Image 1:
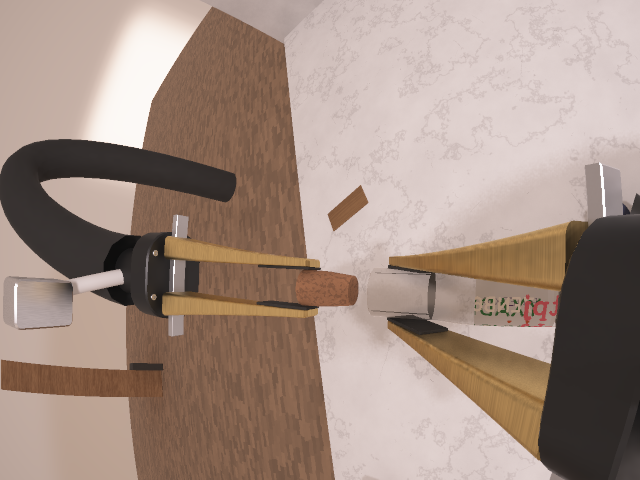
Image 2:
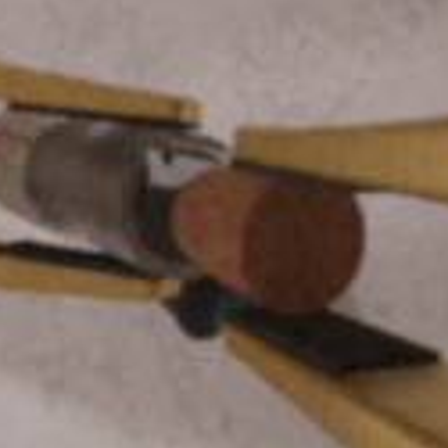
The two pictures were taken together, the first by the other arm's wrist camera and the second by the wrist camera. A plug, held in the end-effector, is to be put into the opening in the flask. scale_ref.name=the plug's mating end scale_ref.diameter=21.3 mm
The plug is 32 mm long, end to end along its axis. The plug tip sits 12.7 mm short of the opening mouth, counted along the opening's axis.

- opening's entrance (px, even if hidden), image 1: (374, 291)
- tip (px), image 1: (353, 290)
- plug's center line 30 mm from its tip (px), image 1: (308, 287)
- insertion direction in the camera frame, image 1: [0.90, 0.00, -0.44]
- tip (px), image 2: (216, 216)
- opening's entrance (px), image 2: (187, 207)
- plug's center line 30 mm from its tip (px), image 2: (297, 241)
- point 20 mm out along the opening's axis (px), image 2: (234, 221)
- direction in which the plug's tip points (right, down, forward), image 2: [-0.25, -0.01, 0.97]
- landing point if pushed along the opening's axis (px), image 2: (187, 207)
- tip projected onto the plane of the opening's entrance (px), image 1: (374, 291)

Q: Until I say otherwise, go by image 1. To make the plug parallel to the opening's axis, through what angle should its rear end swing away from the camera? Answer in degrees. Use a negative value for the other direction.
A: 0

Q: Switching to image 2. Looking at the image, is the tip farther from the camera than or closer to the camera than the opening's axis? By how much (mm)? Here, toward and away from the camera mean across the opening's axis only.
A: 0.0 mm
